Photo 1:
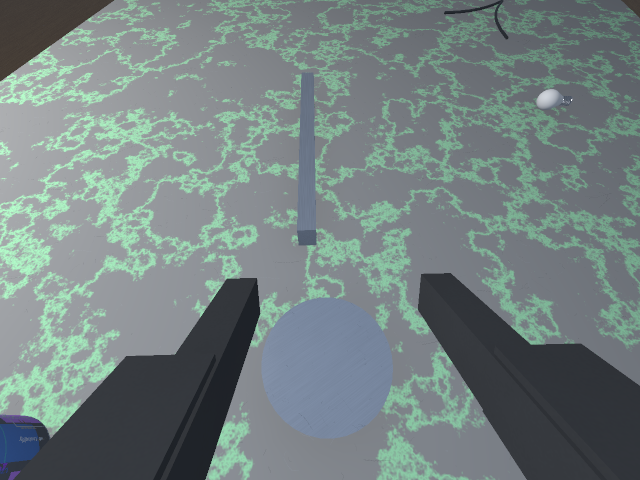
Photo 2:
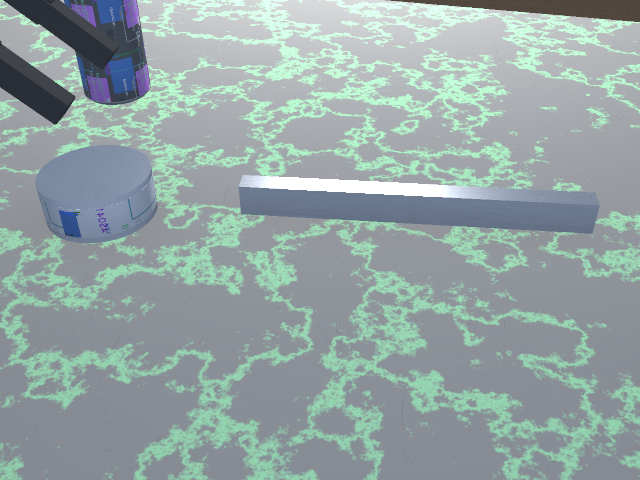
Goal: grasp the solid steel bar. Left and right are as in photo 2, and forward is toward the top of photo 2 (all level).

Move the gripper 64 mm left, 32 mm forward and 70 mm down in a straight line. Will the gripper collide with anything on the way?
No
